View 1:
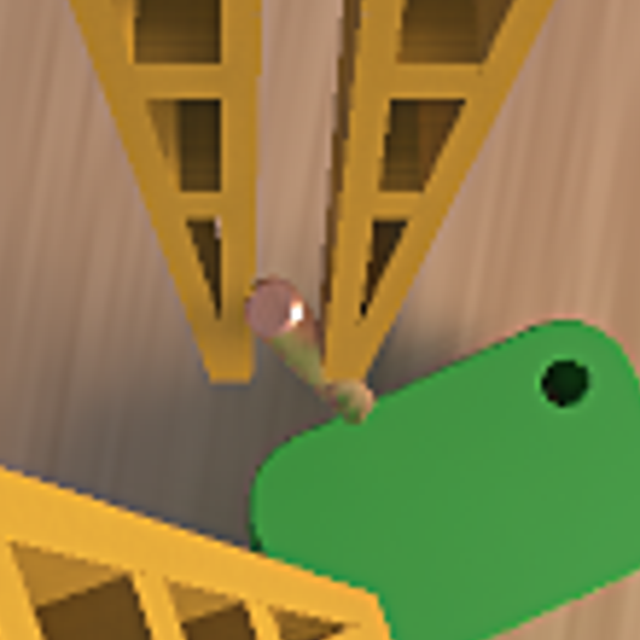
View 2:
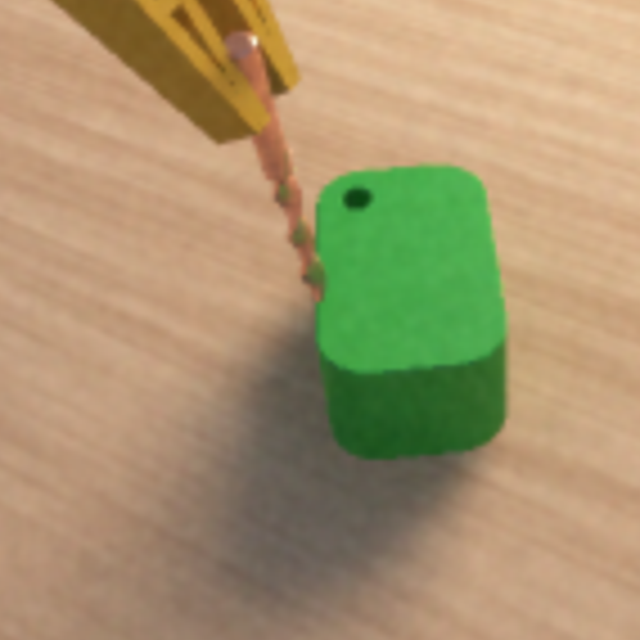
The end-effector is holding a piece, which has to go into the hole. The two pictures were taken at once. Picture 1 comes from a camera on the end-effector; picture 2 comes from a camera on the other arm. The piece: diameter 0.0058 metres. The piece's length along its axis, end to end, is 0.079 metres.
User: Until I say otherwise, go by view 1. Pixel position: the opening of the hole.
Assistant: (564, 382)

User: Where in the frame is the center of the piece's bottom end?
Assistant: (358, 409)

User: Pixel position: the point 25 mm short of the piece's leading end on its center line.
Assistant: (338, 385)

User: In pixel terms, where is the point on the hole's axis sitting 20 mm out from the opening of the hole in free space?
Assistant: (598, 357)

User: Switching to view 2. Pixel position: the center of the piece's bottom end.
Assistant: (317, 291)

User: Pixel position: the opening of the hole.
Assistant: (356, 198)

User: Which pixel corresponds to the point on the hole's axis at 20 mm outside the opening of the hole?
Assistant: (349, 134)

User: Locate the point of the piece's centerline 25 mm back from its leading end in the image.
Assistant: (296, 227)

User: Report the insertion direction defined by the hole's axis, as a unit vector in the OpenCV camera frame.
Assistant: [0.02, 0.76, 0.65]

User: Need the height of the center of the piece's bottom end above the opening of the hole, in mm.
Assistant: 1.7

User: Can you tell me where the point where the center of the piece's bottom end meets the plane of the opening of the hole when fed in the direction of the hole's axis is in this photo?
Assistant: (318, 297)

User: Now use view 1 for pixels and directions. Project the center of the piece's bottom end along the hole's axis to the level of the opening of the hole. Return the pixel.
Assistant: (357, 411)

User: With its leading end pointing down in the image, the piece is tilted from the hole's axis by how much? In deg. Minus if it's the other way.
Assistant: -1

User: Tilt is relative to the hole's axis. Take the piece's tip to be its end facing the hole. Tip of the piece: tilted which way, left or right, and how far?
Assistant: 11° to the right

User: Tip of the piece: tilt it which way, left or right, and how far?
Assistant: 11° to the left

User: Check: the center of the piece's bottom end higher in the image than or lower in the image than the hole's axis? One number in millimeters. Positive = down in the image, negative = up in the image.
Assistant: 4.4

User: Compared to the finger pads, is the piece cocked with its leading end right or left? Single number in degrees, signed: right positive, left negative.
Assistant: 11

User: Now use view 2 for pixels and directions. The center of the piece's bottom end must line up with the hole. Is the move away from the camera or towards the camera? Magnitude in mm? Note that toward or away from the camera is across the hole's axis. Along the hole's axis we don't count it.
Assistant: 29.8 mm away

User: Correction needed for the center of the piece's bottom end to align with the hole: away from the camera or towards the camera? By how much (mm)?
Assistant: 29.8 mm away

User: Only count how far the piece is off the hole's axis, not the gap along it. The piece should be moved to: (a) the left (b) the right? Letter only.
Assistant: b

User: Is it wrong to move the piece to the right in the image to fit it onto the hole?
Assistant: No
